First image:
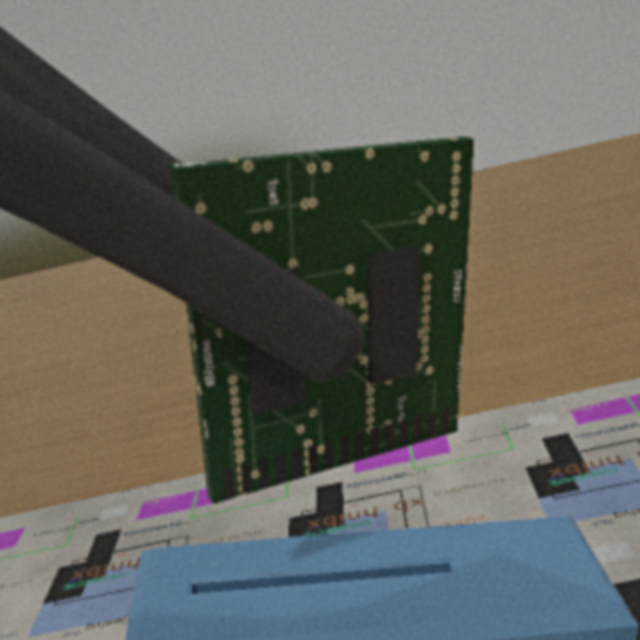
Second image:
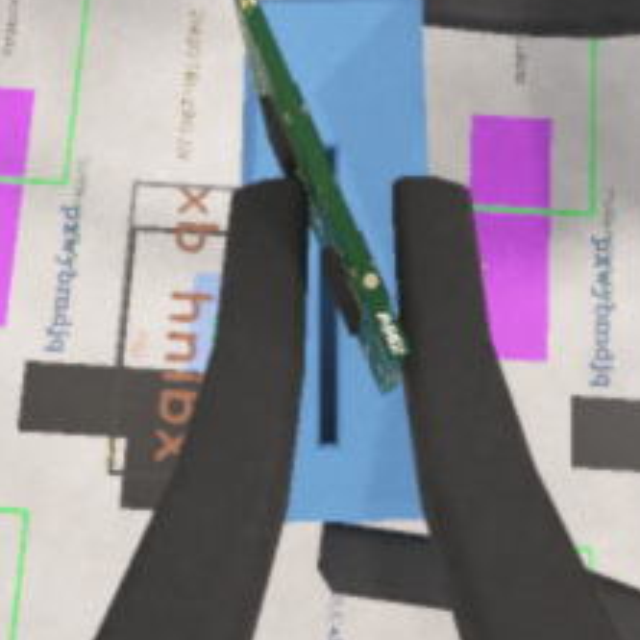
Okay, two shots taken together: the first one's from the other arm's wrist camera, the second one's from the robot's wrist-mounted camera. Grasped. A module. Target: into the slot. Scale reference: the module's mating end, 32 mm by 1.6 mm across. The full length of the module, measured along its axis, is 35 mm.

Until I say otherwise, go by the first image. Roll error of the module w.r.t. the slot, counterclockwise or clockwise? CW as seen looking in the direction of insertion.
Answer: counterclockwise

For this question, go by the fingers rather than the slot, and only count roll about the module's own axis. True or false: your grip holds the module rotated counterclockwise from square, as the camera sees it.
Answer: True

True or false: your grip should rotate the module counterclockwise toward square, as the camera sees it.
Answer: False

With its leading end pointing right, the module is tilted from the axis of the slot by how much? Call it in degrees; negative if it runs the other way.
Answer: 0

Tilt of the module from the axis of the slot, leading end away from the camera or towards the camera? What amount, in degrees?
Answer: 0°
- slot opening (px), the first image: [324, 575]
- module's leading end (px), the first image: [341, 463]
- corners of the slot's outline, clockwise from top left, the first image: [192, 580], [449, 559], [453, 569], [191, 591]
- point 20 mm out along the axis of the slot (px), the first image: [319, 434]
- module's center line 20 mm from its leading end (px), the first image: [338, 298]
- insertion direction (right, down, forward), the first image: [-0.01, 0.88, 0.48]
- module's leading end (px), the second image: [323, 237]
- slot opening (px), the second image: [327, 286]
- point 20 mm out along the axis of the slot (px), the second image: [323, 255]
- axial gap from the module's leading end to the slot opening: 15.9 mm
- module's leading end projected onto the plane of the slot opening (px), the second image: [326, 264]
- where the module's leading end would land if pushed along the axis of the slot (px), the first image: [343, 573]
